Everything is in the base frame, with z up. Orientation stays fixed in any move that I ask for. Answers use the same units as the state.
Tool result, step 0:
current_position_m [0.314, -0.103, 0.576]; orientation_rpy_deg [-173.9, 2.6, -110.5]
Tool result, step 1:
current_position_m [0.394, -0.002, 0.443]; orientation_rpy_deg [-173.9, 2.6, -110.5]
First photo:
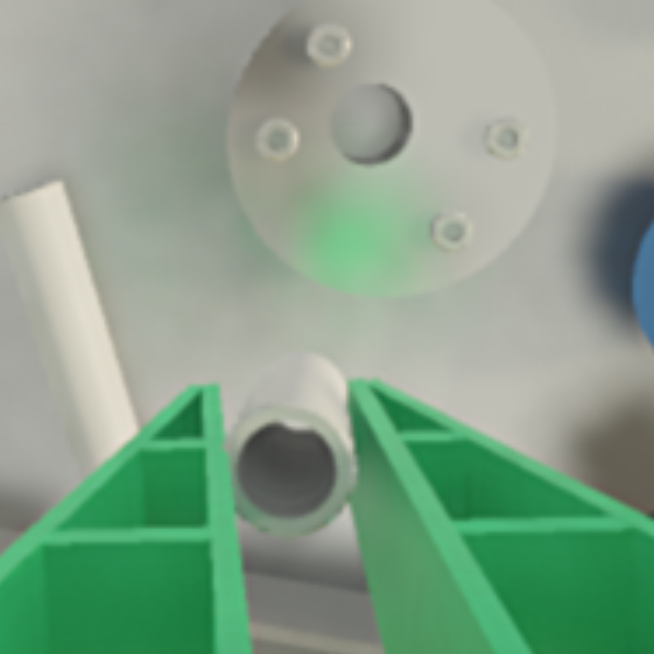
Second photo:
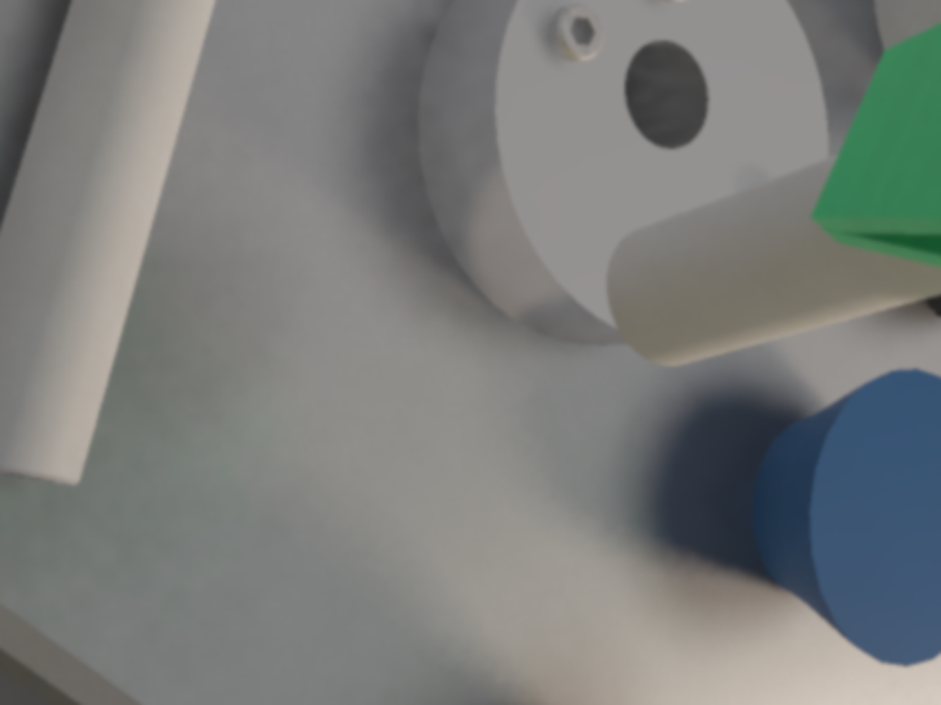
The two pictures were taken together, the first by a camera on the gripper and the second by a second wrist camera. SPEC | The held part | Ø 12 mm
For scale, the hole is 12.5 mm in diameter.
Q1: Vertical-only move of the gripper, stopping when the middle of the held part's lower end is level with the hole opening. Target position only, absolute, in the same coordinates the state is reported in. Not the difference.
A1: [0.394, -0.002, 0.412]

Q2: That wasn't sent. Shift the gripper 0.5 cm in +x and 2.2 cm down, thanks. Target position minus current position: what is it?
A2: [0.005, 0.000, -0.022]

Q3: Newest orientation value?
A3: [-173.9, 2.6, -110.5]
